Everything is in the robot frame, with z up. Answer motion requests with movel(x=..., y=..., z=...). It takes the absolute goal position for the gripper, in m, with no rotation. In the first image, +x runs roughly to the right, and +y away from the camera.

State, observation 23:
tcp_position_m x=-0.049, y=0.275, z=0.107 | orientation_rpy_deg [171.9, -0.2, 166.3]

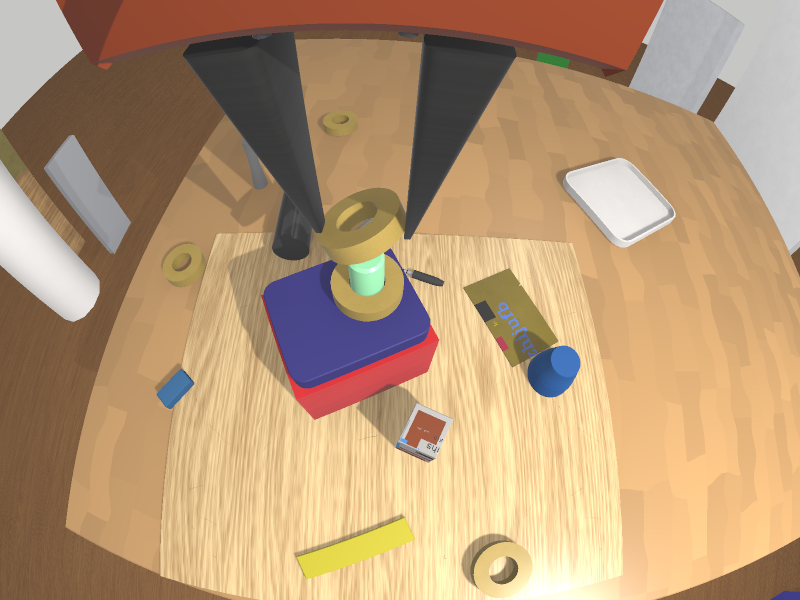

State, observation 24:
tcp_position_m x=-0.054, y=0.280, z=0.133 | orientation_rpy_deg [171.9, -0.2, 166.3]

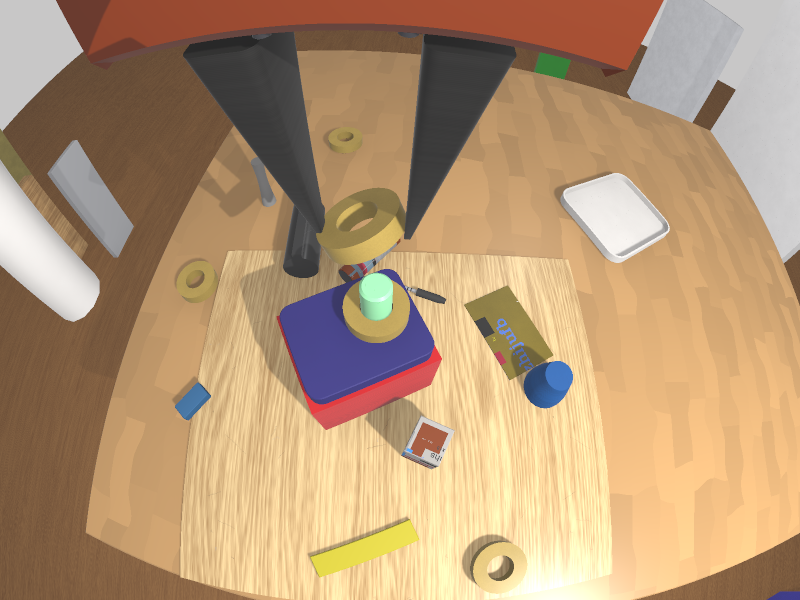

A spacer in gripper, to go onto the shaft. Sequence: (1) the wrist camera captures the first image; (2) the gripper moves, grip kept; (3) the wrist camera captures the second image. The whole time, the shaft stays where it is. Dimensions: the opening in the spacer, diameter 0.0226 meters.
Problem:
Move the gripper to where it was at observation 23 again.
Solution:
movel(x=-0.049, y=0.275, z=0.107)
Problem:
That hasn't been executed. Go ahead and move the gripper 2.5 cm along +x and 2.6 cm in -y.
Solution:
movel(x=-0.029, y=0.254, z=0.133)
